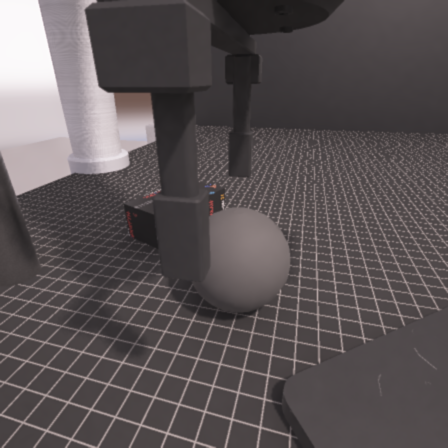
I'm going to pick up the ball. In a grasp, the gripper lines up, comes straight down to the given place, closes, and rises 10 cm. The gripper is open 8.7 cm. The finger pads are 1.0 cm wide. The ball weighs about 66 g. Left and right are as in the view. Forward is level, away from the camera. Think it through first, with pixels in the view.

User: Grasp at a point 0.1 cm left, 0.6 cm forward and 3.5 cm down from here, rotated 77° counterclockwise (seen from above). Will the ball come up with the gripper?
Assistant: Open fingertips: [152, 247] and [308, 289]
Their height above the table: 3.8 cm
Way in: clear.
The fingers overlap it by 1.5 cm from their tips.
They meet a corner or a slope.
That's too steep for friction to hold.
Answer: No.
